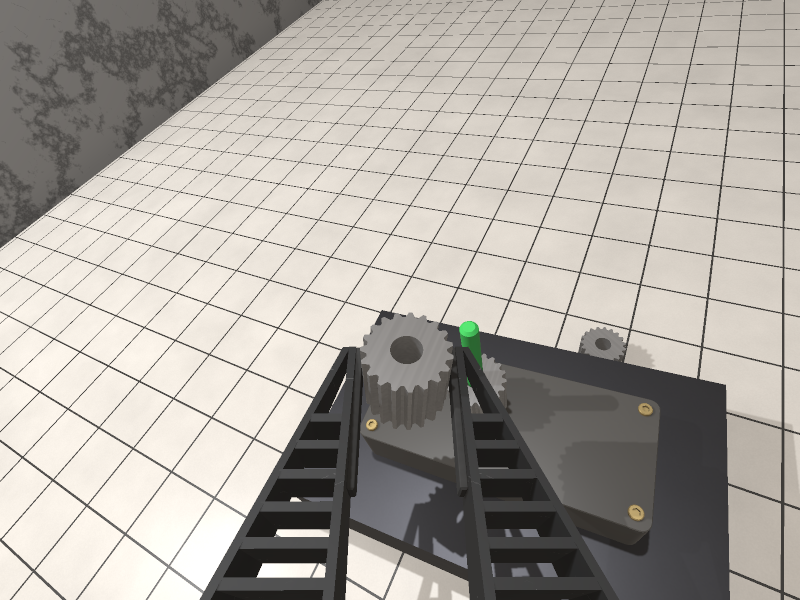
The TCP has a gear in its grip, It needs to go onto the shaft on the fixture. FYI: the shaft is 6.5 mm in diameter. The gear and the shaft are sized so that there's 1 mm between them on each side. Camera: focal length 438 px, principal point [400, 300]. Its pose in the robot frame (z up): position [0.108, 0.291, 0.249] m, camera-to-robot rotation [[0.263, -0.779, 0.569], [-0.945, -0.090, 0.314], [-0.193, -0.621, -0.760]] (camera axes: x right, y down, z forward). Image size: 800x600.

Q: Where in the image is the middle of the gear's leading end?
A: [405, 391]
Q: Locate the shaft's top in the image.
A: [468, 326]
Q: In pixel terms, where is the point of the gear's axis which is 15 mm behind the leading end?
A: [406, 365]
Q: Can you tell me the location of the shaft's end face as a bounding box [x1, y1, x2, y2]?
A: [462, 321, 475, 332]
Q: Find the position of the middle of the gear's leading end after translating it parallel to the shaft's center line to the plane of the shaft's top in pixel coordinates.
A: [409, 400]
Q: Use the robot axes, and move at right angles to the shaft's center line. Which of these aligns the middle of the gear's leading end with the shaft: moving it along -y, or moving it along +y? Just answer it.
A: -y
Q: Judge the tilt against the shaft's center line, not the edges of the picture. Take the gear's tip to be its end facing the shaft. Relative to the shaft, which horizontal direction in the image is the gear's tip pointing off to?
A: Left
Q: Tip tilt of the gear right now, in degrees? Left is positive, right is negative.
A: +11°
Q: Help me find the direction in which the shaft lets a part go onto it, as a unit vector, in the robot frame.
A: [0.00, 0.00, -1.00]
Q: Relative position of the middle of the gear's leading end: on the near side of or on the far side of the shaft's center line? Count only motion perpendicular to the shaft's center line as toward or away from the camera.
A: Near side
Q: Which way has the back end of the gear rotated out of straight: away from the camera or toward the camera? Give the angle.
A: Toward the camera, 2°
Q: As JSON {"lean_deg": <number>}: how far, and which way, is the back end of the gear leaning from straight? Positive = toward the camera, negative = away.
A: {"lean_deg": 2}
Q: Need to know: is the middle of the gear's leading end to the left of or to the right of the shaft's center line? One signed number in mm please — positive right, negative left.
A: -23.8
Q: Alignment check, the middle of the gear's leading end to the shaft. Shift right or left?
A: Right
